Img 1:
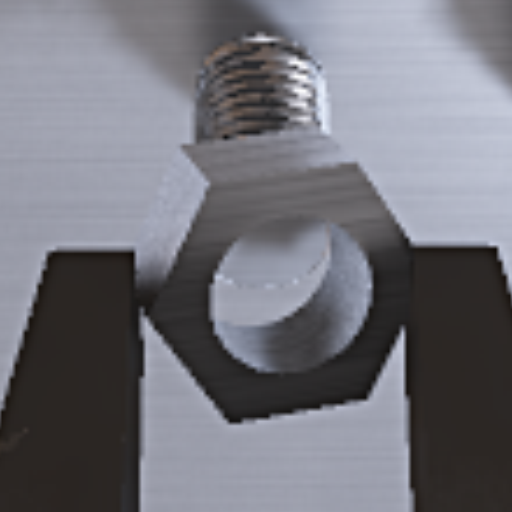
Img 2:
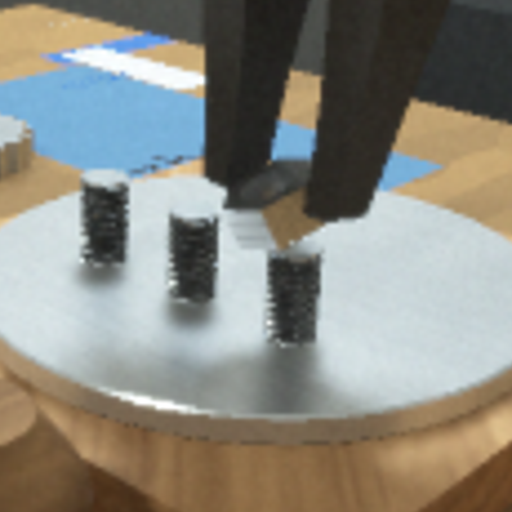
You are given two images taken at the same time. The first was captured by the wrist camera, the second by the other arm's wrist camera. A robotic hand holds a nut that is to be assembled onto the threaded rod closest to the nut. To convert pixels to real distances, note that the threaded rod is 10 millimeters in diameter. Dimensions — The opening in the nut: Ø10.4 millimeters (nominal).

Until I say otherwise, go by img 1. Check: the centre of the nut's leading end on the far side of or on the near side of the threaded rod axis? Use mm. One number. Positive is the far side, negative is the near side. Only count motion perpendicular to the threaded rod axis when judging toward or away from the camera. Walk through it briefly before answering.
Img 1: leading end at (255, 252), threaded rod at (261, 238)
Img 2: leading end at (287, 224), threaded rod at (295, 246)
Let g be the gap along the axis, d the offset away from img 1's camera, and s the offset to the right in img 1
s ≈ -0.4 mm
In img 1 it looks 0.9 mm out along the axis: 0.65 g + 0.76 d = 0.9
In img 2 it looks 3.7 mm out along the axis: 0.92 g + 0.3 d + 0.24 s = 3.7
Solving: g = 5.2 mm, d = -3.3 mm
=> -3.3
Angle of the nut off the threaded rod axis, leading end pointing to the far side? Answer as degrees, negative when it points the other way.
21
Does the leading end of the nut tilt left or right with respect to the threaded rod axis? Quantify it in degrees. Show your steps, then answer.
Leading end at (255, 252)
10 mm back along its center line: (298, 303)
If it were straight, that would be at (256, 356)
The difference has a component of 42.4 px right
At about 16.13 px/mm, that's 42.4 / 16.13 = 2.6 mm
Its tail end leans asin(2.6 / 10) = 15° that way, so its leading end points left
=> 15° left
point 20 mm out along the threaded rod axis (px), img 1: (262, 448)
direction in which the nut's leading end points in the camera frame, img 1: [-0.27, -0.41, 0.87]
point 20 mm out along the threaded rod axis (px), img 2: (302, 139)
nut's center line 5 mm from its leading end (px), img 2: (276, 200)
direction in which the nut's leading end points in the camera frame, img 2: [0.39, 0.88, 0.26]
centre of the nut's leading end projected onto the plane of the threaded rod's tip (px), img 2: (285, 252)
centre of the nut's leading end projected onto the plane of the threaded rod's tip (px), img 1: (255, 202)
